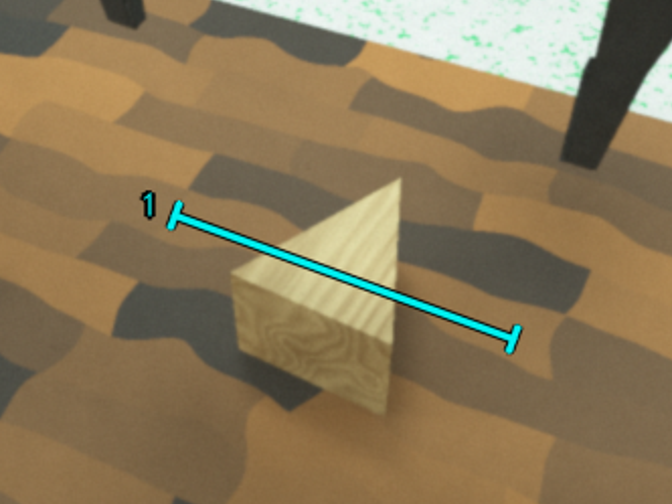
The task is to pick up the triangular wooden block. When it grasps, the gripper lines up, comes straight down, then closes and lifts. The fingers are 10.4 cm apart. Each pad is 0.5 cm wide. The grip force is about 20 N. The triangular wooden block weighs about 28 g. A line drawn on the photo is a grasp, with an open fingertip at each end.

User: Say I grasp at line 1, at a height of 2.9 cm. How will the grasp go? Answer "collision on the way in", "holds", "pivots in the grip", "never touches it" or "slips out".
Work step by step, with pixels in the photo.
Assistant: Open fingertips: (174, 215) and (513, 339)
Way in: clear.
The fingers overlap it by 0.7 cm from their tips.
Width at the pads: 3.3 cm
Once gripped, the pads press on it about 25° from head-on.
Weight: about 28 g
Center of mass: (340, 301), 0.1 cm horizontally from the middle of where it's gripped
The pads can hold that.
Answer: holds
